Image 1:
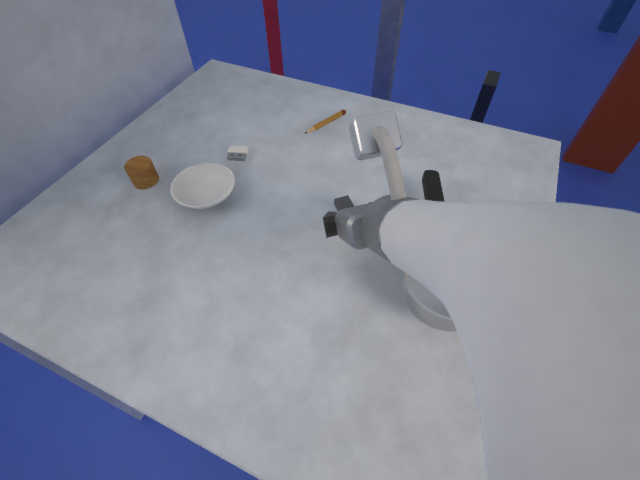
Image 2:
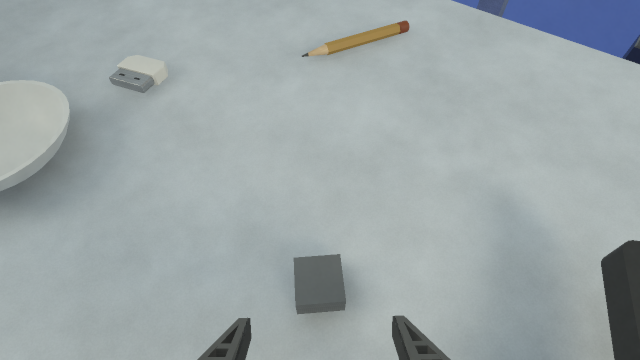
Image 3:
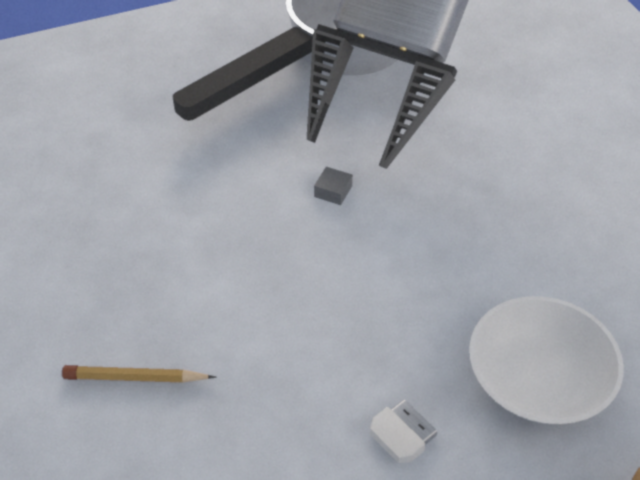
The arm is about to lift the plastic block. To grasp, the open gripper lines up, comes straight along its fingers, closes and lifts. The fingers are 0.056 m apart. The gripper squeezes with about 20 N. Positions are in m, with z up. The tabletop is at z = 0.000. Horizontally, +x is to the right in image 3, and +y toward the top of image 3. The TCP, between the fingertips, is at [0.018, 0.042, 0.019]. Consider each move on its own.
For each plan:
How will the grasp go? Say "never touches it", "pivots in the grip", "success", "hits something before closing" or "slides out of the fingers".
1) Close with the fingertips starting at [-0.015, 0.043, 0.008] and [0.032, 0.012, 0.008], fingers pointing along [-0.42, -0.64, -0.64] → success
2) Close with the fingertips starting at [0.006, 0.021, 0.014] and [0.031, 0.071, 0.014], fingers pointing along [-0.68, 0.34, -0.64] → hits something before closing
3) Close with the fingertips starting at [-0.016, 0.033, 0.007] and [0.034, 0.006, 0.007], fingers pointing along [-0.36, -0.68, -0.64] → success
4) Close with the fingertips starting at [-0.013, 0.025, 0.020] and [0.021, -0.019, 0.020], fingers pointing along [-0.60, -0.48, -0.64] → never touches it
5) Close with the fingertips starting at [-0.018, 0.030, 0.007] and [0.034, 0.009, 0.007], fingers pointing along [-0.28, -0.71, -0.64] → success
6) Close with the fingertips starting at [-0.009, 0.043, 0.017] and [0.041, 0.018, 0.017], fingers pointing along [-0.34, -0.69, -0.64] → never touches it
